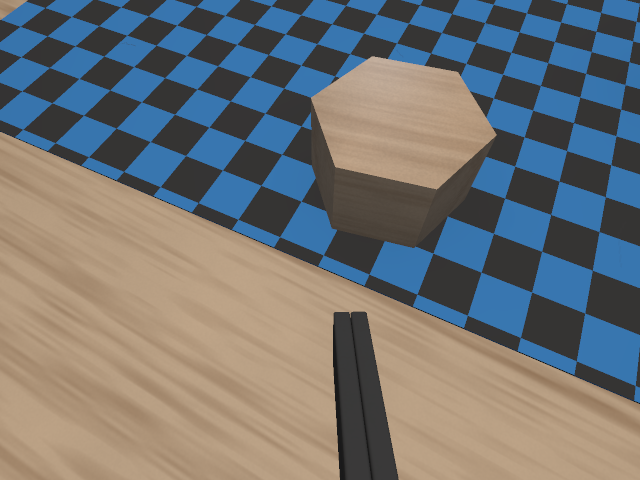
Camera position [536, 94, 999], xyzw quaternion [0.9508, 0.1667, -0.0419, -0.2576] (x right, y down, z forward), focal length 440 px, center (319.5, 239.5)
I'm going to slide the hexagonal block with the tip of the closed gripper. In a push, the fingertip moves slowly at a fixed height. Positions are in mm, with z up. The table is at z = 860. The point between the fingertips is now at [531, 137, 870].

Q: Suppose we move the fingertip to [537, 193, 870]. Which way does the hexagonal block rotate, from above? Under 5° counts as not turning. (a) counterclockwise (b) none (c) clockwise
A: a

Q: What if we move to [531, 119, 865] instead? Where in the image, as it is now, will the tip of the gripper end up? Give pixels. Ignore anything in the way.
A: [329, 395]
